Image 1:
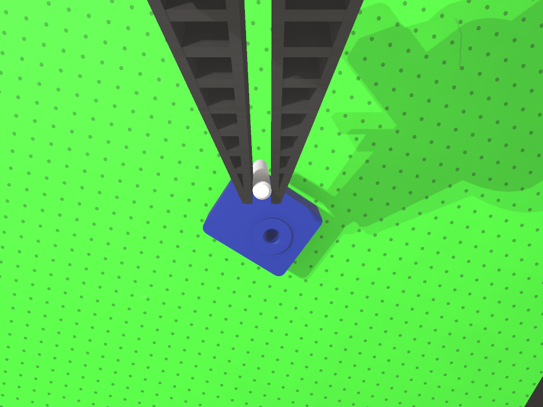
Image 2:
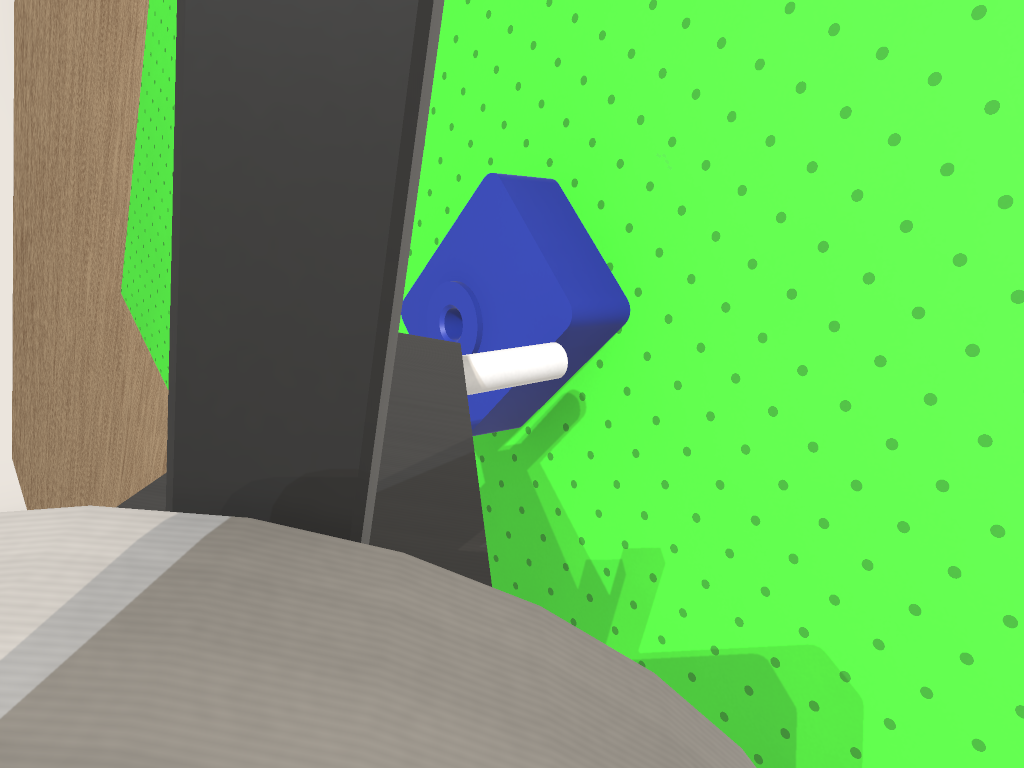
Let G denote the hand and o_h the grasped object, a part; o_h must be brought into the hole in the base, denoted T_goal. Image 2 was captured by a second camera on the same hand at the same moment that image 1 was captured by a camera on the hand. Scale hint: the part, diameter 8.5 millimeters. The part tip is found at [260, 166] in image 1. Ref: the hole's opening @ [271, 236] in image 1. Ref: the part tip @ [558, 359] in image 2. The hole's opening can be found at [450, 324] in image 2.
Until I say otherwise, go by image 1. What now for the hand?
Tilt the part's rear end 2.3 degrees left, pivoting on its tip. Move the part 8.3 mm right and 43.6 mm to the far side. Then push it straight in.
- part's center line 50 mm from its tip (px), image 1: [262, 188]
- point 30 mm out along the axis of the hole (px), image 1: [272, 257]
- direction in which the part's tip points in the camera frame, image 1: [-0.04, -0.30, 0.95]
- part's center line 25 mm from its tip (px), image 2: [474, 373]
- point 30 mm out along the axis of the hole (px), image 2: [354, 330]
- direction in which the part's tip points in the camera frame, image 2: [0.76, -0.14, 0.63]
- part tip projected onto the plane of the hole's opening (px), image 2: [563, 359]
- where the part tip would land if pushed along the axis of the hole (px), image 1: [260, 165]

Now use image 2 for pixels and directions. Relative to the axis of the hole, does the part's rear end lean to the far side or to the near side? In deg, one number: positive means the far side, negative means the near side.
0.8

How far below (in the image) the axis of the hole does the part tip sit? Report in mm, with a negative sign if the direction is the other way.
11.2
